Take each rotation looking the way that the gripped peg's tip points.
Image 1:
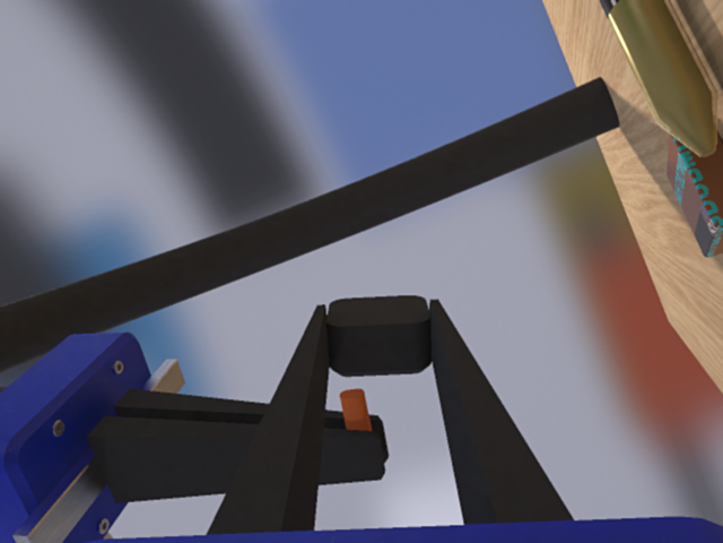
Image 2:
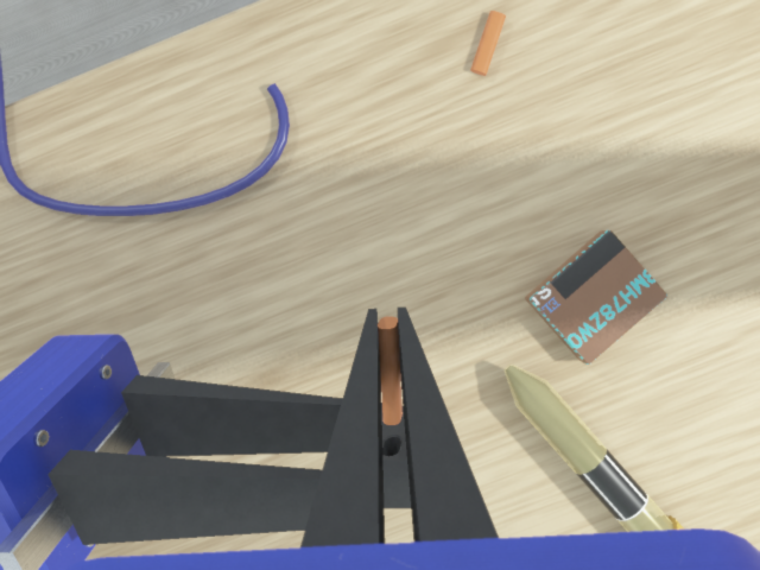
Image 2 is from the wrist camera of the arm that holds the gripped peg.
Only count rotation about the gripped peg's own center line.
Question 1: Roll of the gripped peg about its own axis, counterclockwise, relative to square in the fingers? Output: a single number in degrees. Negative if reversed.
-11
